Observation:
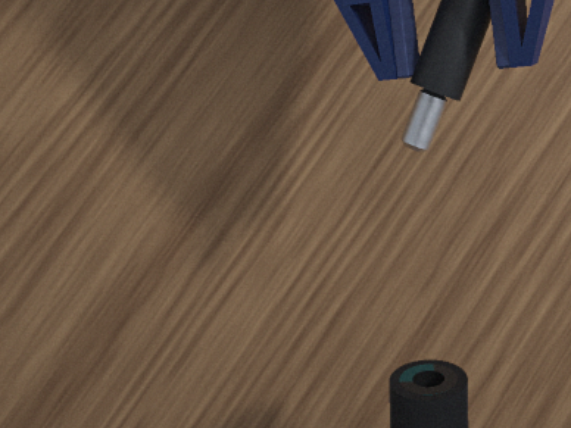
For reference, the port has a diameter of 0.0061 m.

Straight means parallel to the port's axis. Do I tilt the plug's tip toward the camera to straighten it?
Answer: No.
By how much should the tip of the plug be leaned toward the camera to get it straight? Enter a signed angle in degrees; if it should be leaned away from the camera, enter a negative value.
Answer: -2°
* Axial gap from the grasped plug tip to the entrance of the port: 44 mm
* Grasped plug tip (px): (413, 148)
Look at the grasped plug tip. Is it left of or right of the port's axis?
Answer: Left
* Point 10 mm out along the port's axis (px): (427, 327)
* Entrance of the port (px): (428, 378)
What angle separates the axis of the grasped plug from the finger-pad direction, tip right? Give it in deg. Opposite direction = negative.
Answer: -25
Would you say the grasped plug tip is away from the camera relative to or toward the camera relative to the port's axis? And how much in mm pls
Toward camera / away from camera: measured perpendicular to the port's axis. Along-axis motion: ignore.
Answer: Toward, 3 mm
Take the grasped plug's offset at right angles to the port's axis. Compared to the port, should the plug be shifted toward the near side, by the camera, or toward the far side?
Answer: Toward the far side, 3 mm.
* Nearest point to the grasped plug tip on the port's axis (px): (424, 145)
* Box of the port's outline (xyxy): [412, 370, 444, 387]
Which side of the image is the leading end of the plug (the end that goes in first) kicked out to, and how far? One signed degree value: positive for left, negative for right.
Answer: 22°
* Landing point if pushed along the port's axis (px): (417, 388)
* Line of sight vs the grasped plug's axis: 83°
